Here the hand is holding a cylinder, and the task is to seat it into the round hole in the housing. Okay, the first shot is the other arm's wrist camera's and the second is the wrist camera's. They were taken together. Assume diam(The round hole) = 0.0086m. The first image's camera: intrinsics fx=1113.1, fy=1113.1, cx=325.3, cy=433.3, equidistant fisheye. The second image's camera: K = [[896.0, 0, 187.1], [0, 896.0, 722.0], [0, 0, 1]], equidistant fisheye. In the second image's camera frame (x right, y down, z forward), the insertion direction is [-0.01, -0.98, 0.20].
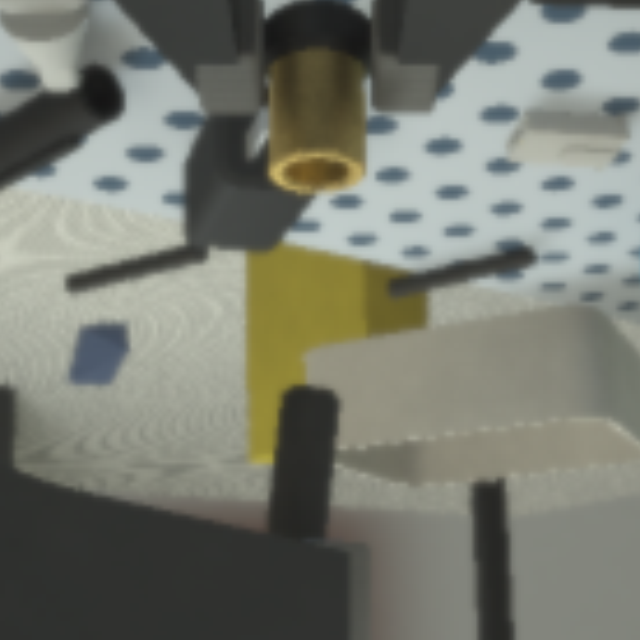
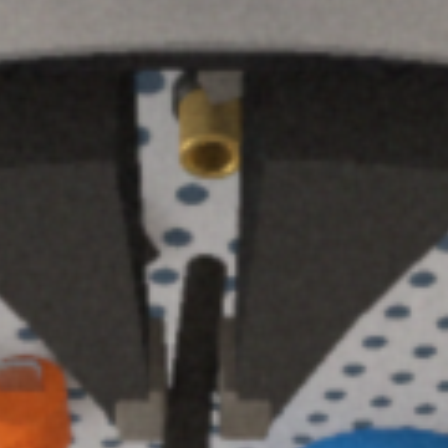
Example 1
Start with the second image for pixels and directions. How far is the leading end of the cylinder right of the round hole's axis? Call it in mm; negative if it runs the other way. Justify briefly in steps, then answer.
Tip at [206, 264], round hole at [212, 158]
Gap along the axis ≈ 29.0 mm
Pushed straight in, it lands at [204, 158]
Its miss has a component of 7.8 px left
Scale that way ≈ 5.15 px/mm
Offset = 7.8 / 5.15 = 1.5 mm
Final answer: -1.5

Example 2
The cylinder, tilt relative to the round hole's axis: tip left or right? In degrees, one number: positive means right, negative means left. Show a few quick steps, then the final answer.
Tip at [206, 264]
30 mm back along its center line: [191, 395]
If it were straight, that would be at [210, 403]
The difference has a component of 18.2 px left
At about 6.23 px/mm, that's 18.2 / 6.23 = 2.9 mm
Its tail end leans asin(2.9 / 30) = 6° that way, so its tip points right
Final answer: +6

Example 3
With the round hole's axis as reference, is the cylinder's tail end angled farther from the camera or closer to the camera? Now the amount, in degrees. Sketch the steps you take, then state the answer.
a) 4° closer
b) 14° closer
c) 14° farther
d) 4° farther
If it were straight, the cylinder would be seen about 49° from end-on
It's seen about 45° from end-on
Its tail end leans 49 - 45 = 4° closer to the camera, so its tip points farther from the camera
Final answer: a
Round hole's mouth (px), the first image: [317, 174]
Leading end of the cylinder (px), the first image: [311, 390]
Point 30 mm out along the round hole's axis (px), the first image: [317, 394]
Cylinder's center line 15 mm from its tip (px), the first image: [298, 509]
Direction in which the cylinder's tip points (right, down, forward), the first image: [0.10, -0.98, 0.15]
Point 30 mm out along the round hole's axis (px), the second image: [215, 269]
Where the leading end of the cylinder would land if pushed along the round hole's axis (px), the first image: [311, 178]
